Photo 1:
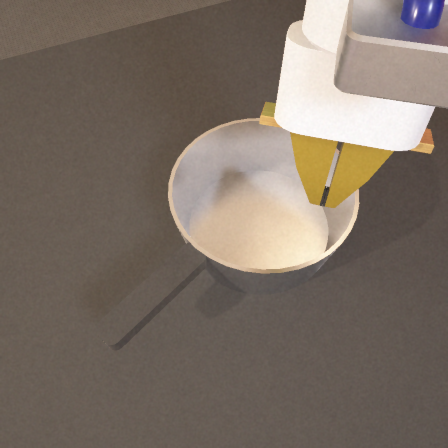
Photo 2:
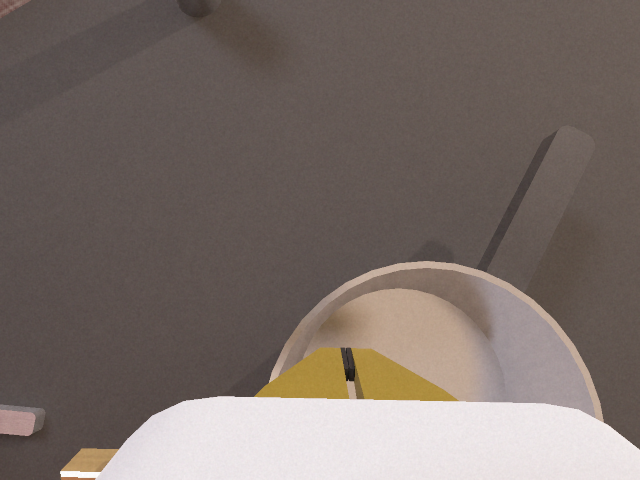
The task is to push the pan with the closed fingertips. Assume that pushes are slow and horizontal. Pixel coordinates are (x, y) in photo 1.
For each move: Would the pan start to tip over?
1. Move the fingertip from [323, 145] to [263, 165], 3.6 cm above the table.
No.
